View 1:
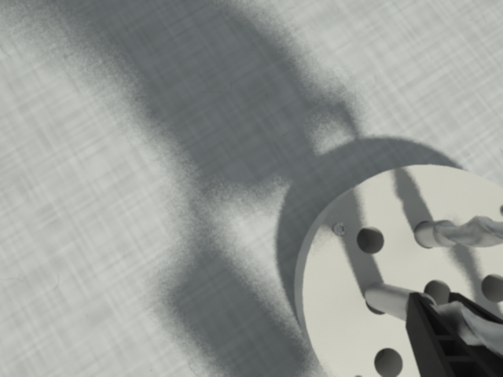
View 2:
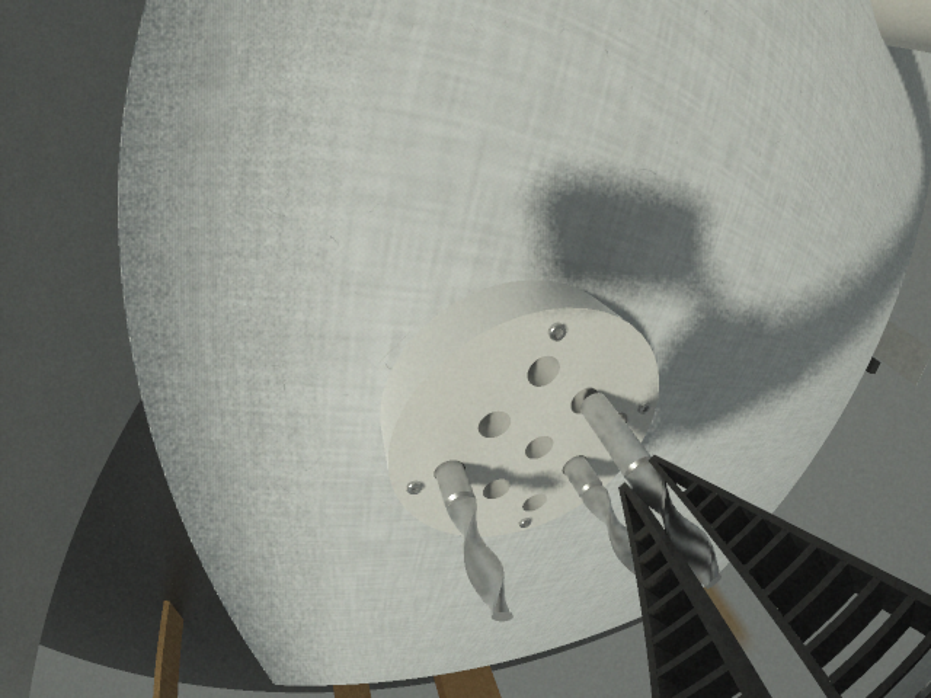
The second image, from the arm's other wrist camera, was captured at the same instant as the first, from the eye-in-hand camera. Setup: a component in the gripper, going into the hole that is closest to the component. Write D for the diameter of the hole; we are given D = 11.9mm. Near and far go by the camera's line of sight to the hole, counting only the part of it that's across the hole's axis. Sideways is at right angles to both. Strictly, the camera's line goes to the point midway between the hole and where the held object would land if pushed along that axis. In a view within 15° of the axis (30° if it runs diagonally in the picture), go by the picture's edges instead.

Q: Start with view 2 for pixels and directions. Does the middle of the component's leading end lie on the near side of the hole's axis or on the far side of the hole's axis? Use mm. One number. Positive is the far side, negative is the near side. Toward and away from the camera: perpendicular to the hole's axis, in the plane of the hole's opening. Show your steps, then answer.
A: View 2: leading end at (591, 402), hole at (584, 400)
View 1: leading end at (376, 295), hole at (379, 300)
Let g be the gap along the axis, d the offset away from view 2's camera, and s the offset to the right in view 2
s ≈ 1.6 mm
In view 2 it looks 2.3 mm out along the axis: 0.76 g + 0.65 d = 2.3
In view 1 it looks -1.5 mm across the axis (down is positive): -0.95 d + 0.31 s = -1.5
Solving: g = 1.2 mm, d = 2.1 mm
Final answer: +2.1

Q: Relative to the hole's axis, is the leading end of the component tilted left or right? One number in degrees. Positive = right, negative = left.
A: +3

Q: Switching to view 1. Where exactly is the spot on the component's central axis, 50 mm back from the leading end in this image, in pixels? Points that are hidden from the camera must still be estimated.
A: (452, 319)

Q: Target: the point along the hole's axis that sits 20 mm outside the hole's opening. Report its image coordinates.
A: (399, 308)

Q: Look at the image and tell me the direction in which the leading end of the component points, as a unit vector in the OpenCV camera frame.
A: [-0.08, 0.16, 0.98]

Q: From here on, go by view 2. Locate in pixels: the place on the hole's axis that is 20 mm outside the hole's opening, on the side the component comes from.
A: (612, 434)

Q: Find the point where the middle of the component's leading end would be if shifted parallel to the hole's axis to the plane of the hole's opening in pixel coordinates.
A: (590, 400)

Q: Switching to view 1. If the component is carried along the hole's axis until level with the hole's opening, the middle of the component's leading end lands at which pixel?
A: (375, 294)

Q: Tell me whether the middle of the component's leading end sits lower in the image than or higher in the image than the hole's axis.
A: Higher

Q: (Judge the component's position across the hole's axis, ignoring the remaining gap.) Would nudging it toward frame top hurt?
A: Yes
